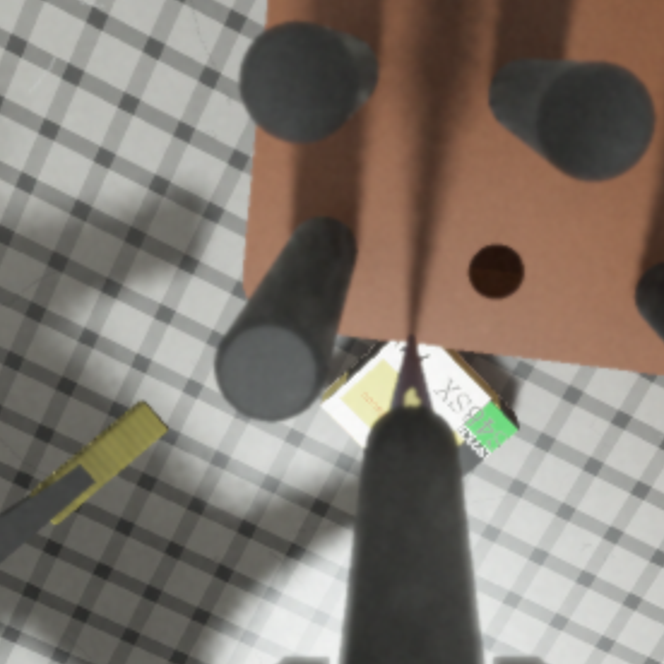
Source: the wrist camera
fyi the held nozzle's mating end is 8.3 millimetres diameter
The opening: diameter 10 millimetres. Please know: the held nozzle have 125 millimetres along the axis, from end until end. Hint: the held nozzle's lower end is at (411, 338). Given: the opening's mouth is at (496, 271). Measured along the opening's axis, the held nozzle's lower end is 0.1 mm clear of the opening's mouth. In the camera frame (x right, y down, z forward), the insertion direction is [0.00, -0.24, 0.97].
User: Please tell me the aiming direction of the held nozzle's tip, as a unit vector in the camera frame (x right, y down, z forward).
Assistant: [0.00, -0.24, 0.97]

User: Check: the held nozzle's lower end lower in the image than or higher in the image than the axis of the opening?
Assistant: Lower

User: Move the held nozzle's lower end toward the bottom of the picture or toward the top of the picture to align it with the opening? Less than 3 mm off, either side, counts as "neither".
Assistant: Up

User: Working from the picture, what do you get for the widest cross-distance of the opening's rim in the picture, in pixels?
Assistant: 57

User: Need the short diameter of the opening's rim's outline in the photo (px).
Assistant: 55

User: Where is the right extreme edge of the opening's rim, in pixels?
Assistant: (524, 271)

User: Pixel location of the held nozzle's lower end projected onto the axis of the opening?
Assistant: (496, 272)

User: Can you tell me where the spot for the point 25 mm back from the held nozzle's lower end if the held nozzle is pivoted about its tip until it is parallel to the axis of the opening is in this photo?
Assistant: (411, 381)

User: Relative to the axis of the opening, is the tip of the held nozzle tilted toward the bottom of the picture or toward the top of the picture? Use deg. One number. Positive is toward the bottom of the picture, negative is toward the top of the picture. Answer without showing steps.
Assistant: 0

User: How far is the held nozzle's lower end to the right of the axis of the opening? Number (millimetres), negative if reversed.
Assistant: -15.0

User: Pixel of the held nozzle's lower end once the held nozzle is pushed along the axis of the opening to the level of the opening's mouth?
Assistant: (411, 338)

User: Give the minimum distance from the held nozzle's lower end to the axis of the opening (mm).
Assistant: 19.3
